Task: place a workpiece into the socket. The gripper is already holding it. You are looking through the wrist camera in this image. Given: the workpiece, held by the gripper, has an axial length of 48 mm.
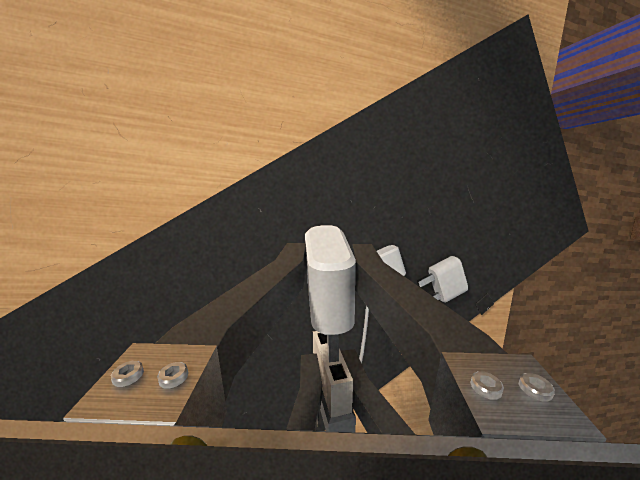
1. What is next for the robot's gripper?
Roll the workpiece 9.0° counterclockwise, as seen from its back end. Then slide it straight in.
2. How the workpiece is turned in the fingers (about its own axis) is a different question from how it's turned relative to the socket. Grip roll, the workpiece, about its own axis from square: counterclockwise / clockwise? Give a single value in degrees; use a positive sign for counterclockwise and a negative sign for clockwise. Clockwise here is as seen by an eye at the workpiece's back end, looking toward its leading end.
7.2
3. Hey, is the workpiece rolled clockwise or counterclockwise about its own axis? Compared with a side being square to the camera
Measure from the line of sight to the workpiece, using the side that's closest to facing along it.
counterclockwise
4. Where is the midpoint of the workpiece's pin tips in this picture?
(329, 338)
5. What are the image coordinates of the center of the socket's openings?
(330, 353)
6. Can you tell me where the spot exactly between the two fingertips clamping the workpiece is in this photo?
(329, 256)
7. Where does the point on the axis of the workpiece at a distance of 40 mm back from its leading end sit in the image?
(327, 259)
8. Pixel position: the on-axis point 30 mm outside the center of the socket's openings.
(331, 298)
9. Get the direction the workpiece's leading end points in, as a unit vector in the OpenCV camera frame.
[0.03, 0.92, 0.39]
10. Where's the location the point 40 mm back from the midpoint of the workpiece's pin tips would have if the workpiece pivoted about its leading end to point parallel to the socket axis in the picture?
(330, 258)
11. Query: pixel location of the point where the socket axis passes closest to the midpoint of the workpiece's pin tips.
(330, 338)
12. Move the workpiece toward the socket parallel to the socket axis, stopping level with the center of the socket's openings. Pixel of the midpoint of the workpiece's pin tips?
(329, 353)
